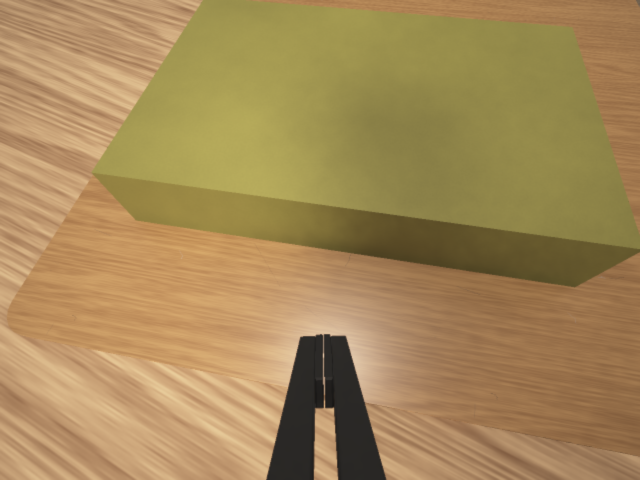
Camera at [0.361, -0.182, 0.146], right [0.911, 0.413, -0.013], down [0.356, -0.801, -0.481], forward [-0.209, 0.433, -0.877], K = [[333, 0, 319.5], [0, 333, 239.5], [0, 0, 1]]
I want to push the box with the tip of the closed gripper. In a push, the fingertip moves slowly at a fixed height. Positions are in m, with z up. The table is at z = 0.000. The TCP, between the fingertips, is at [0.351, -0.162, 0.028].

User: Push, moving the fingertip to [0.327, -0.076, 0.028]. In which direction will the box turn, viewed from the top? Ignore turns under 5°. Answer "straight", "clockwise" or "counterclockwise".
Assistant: straight

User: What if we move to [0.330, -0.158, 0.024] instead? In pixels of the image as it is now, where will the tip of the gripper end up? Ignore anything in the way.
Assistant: [274, 315]

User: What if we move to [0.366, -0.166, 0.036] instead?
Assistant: [363, 375]

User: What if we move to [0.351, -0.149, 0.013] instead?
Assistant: [336, 324]

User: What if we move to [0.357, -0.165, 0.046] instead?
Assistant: [337, 353]
